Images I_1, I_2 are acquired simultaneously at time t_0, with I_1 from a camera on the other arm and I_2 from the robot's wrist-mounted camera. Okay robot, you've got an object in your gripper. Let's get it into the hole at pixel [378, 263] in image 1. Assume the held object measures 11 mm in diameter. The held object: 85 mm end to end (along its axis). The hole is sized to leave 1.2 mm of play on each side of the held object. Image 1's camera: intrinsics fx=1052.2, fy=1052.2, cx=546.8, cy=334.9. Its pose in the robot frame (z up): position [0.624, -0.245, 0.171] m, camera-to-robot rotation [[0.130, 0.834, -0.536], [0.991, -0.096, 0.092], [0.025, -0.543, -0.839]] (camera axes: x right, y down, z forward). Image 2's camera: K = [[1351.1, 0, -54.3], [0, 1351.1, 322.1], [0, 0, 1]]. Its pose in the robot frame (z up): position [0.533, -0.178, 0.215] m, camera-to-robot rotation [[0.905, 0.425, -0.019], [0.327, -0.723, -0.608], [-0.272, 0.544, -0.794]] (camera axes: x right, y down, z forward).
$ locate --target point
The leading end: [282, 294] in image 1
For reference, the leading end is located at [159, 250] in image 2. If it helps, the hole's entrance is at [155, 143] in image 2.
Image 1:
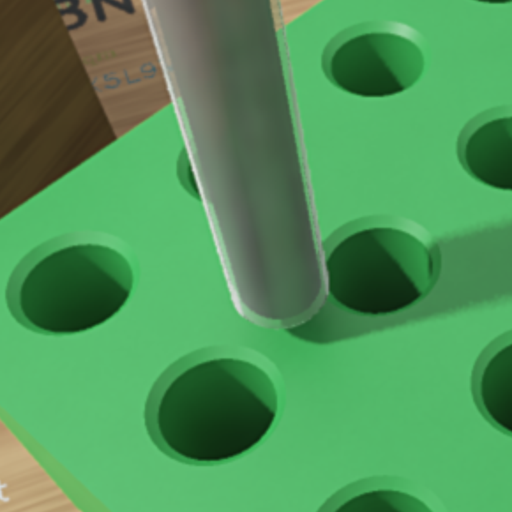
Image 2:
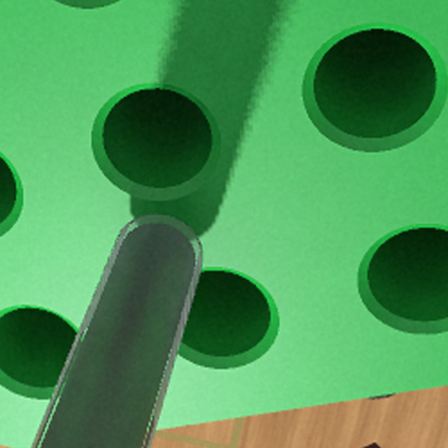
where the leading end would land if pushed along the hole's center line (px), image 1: [288, 314]

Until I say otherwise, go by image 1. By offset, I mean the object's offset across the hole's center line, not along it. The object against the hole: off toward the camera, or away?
toward the camera

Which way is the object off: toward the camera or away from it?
Toward the camera, 4.3 mm.

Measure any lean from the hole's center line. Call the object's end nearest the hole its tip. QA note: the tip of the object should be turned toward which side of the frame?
Right

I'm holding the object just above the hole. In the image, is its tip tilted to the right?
No
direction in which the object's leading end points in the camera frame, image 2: [0.29, -0.50, 0.82]
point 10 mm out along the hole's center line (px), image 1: [368, 211]

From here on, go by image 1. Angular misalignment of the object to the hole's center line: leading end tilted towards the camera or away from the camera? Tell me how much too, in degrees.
towards, 1°
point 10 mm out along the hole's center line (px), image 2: [142, 181]
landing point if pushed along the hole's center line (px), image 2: [164, 234]
